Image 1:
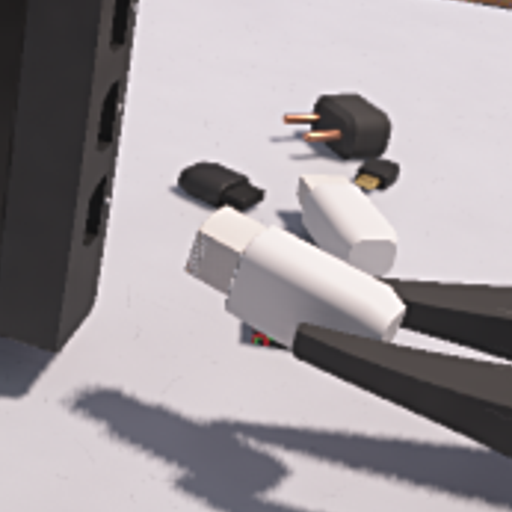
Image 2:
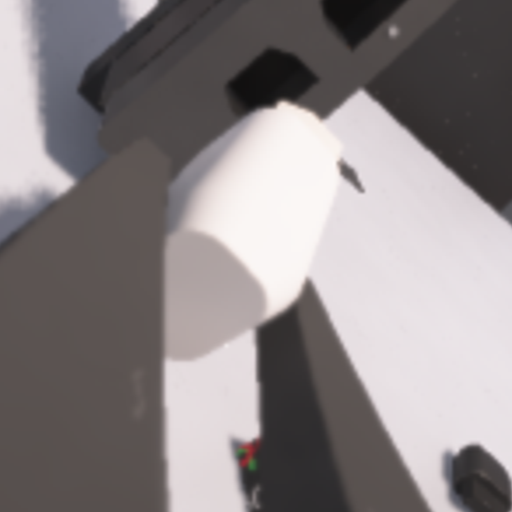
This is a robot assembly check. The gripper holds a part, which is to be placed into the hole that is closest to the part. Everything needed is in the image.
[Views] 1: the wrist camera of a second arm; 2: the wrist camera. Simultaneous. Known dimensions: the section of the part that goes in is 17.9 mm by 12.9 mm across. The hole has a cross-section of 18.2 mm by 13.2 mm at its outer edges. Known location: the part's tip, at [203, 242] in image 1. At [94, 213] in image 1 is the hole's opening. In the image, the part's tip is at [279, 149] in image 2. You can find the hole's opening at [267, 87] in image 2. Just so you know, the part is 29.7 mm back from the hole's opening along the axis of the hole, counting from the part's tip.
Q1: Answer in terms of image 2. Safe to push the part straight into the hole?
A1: Not yet. Swing the part's tail end 15 degrees right and 9 degrees to the far side, pivoting on its leading end. Then slide it straight in.
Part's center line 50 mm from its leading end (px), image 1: [372, 335]
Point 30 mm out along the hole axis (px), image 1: [204, 242]
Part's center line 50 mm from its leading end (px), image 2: [194, 284]
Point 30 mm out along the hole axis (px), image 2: [280, 149]
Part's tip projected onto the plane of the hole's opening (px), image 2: [266, 87]
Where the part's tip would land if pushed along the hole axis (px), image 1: [94, 214]
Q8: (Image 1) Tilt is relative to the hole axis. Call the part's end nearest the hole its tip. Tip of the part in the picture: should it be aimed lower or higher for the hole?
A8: lower
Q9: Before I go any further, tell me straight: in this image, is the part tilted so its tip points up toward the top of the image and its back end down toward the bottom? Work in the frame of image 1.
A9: Yes
